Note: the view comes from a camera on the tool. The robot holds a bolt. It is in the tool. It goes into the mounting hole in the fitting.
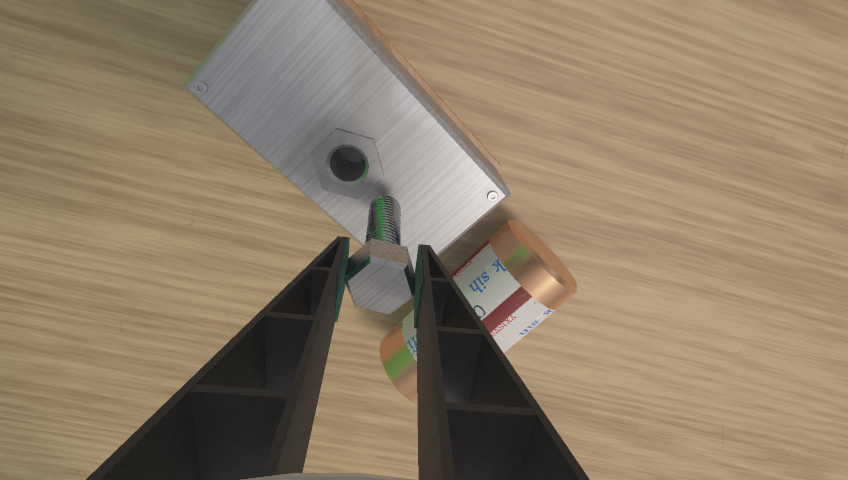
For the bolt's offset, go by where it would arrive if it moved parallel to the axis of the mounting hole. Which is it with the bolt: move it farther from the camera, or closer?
Move it closer to the camera, 10.8 mm.

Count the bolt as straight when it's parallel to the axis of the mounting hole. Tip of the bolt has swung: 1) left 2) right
1

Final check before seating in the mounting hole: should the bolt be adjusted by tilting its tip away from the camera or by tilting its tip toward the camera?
It should be adjusted by tilting its tip 5° away from the camera.

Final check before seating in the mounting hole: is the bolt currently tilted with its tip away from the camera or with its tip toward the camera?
It is tilted with its tip 5° toward the camera.

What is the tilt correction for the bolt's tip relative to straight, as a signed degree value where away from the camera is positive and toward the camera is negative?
+5°

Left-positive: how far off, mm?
-17.3 mm

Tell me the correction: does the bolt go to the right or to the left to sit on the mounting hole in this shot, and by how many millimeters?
To the left, 17.3 millimeters
